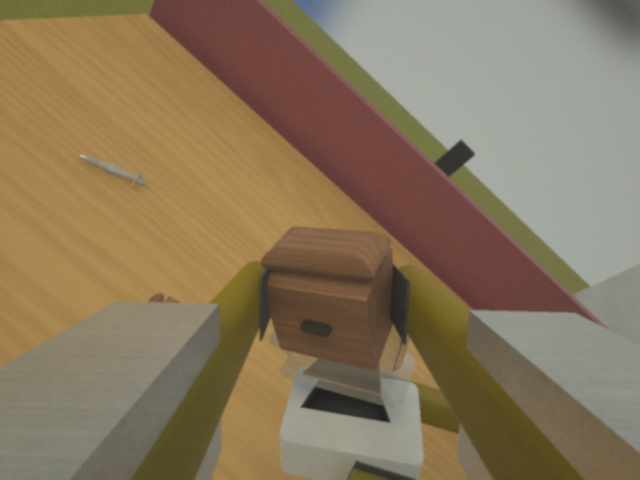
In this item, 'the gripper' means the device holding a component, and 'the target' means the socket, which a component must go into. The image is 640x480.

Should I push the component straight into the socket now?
No. Tilt the component's back end 10.5° to the right and 3.6° further from the camera, pivoting on its tip. Roll it 14.6° anticlockwise, as seen from its back end. Shift the component 0.0028 m nearer to the camera. Then slide it straight in.
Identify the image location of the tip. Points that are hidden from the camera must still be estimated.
[348, 379]
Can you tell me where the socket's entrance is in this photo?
[346, 396]
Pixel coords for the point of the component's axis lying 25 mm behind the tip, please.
[341, 341]
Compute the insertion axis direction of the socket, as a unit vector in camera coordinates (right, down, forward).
[-0.02, 0.88, 0.47]
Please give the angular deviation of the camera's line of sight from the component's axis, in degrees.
39.2
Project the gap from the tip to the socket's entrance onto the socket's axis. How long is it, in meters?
0.0084 m
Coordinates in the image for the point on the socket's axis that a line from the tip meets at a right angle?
[348, 384]
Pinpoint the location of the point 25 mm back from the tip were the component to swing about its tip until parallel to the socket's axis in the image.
[352, 339]
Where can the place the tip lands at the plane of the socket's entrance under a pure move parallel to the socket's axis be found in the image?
[347, 391]
